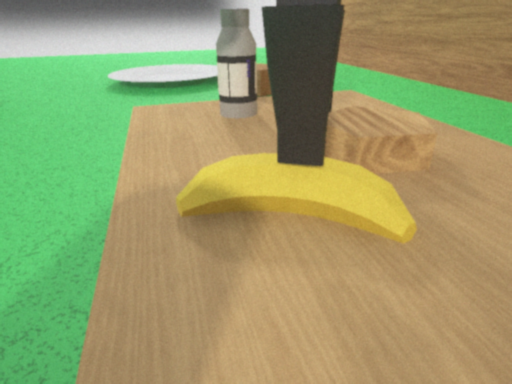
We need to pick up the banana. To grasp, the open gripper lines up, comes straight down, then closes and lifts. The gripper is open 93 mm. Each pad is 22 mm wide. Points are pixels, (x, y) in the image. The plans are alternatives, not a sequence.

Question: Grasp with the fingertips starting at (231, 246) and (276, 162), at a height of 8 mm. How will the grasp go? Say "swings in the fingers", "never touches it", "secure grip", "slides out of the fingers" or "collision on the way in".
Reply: secure grip

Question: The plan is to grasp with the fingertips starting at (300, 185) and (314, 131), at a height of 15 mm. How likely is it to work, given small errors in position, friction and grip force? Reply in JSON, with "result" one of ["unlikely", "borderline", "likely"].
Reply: {"result": "unlikely"}

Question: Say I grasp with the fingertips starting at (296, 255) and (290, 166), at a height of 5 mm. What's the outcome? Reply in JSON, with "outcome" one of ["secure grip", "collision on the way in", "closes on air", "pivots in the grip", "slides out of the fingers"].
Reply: {"outcome": "secure grip"}
